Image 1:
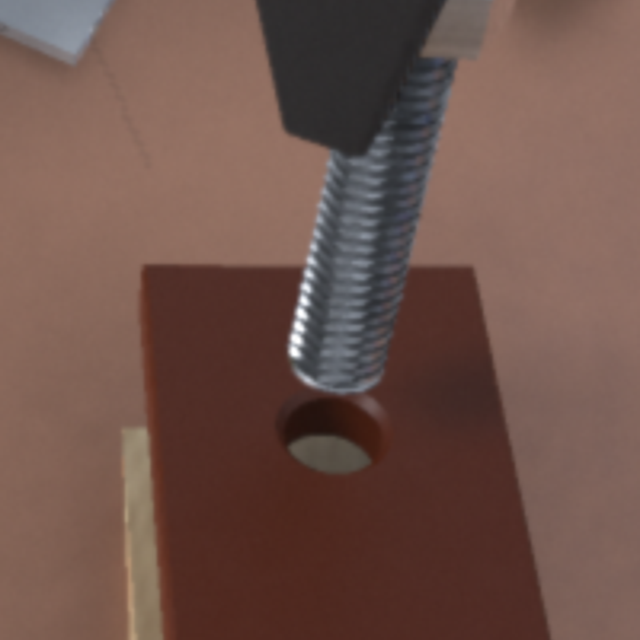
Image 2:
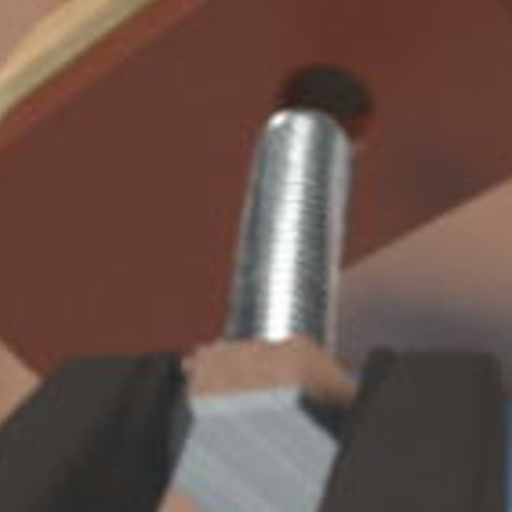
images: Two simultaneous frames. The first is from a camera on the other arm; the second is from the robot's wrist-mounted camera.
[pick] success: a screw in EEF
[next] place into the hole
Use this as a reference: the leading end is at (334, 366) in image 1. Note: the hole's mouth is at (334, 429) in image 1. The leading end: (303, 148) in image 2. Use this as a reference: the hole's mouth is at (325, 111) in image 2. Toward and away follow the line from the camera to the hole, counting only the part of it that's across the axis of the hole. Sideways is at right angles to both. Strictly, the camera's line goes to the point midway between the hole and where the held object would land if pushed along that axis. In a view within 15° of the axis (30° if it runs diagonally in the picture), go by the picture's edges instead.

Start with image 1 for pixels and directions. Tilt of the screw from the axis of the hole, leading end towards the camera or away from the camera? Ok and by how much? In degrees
Towards, 9°

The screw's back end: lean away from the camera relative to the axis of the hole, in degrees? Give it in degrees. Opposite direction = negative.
9

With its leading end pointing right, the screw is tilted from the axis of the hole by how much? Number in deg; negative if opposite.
-2

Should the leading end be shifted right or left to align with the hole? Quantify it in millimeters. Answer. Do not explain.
Right, 0.9 mm

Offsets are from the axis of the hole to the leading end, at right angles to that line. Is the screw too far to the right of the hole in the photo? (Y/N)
N
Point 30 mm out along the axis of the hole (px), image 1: (381, 169)
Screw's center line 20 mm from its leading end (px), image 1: (380, 165)
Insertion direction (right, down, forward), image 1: [-0.05, 0.68, 0.73]
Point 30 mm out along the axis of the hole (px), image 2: (236, 327)
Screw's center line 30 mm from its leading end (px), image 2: (274, 378)
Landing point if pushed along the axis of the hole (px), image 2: (323, 103)
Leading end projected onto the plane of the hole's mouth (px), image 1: (324, 425)
